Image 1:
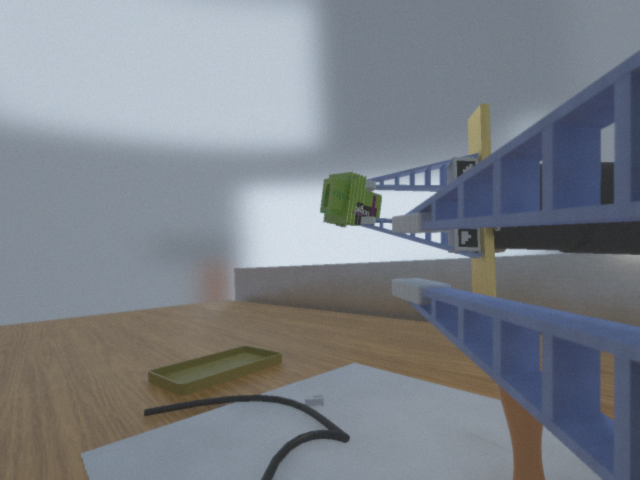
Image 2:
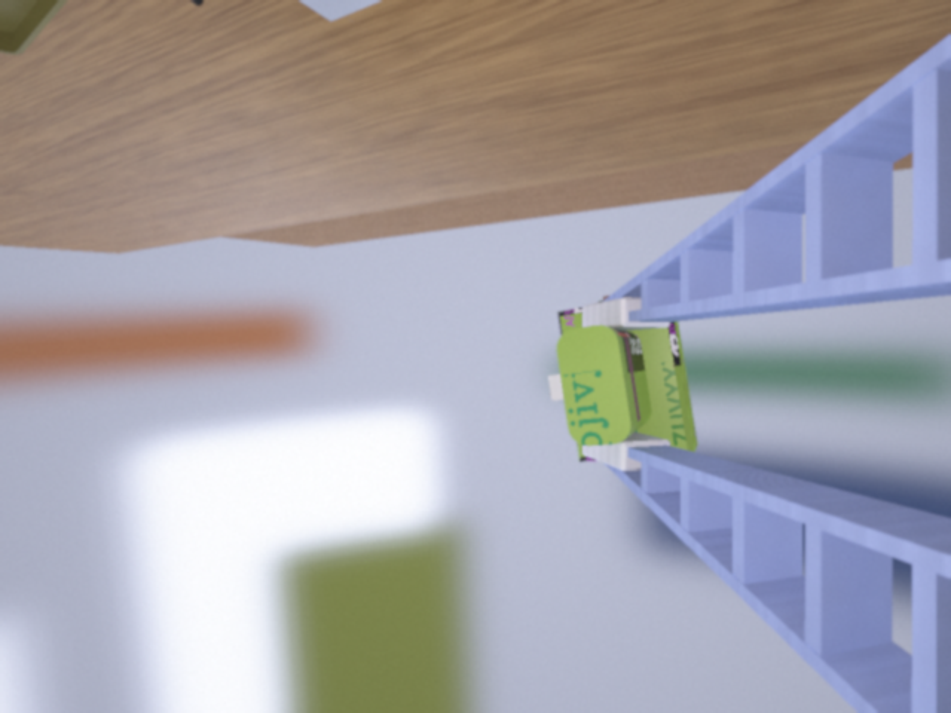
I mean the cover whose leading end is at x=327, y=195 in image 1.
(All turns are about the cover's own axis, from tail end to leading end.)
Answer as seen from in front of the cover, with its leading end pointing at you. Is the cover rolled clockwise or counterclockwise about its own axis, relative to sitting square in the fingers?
clockwise
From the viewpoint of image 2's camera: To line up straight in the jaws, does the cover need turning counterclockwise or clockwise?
clockwise
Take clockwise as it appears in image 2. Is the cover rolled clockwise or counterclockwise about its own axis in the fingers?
counterclockwise
